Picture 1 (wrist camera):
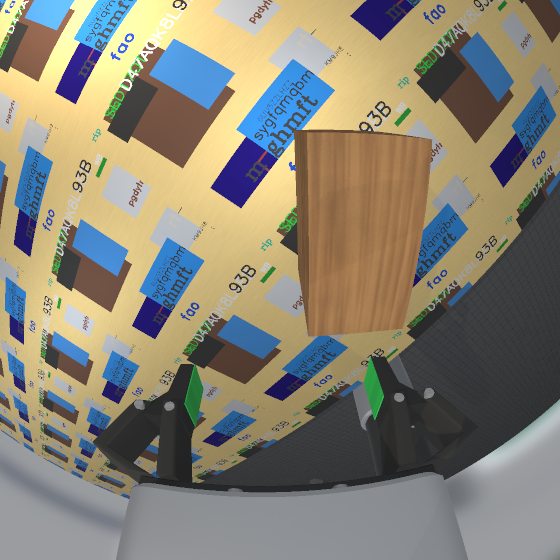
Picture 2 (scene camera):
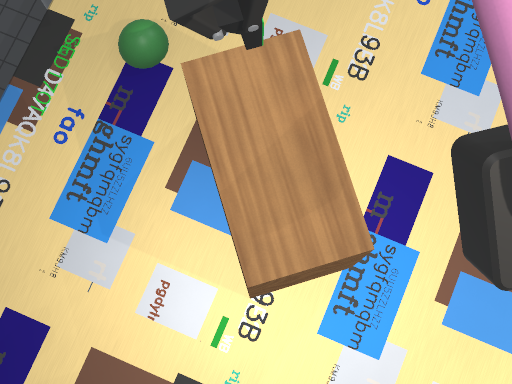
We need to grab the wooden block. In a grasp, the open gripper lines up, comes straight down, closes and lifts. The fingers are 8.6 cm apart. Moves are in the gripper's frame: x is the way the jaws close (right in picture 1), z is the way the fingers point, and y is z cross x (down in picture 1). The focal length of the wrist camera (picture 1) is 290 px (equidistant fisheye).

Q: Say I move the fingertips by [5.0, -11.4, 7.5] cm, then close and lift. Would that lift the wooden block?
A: Yes.

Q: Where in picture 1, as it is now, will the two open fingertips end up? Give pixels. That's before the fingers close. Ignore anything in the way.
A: [285, 123] and [424, 131]

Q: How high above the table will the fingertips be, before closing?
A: 5.6 cm

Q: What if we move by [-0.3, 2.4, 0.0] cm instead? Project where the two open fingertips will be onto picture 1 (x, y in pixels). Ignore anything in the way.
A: [203, 403] and [353, 398]

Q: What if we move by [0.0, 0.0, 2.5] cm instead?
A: [207, 344] and [356, 338]

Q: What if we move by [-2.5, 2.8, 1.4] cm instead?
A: [175, 387] and [313, 387]

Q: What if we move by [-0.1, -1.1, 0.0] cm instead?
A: [192, 362] and [368, 355]

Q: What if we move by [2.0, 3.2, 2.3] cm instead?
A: [248, 381] and [379, 373]

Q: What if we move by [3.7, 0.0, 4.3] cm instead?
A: [272, 323] and [403, 315]

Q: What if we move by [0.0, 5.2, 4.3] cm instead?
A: [225, 379] and [341, 374]

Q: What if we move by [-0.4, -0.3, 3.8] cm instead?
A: [204, 327] and [346, 322]
